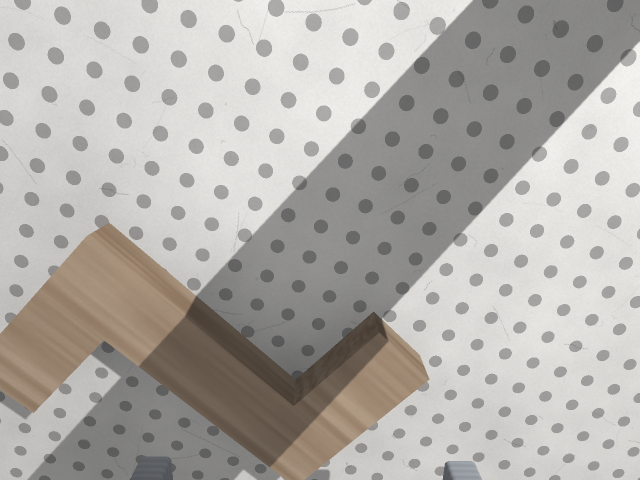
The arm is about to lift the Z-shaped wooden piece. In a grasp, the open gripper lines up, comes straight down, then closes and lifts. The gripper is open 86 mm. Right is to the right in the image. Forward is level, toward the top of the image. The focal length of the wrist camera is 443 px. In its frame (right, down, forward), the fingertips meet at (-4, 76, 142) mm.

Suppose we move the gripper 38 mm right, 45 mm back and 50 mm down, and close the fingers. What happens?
A finger hits the Z-shaped wooden piece on the way in.

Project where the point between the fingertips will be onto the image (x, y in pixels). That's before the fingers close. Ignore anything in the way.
(394, 467)

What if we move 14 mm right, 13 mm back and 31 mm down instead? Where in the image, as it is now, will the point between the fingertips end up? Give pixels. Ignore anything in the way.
(346, 440)

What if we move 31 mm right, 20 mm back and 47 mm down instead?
(382, 425)

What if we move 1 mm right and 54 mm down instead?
(313, 376)

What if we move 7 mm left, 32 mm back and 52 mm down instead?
(296, 441)
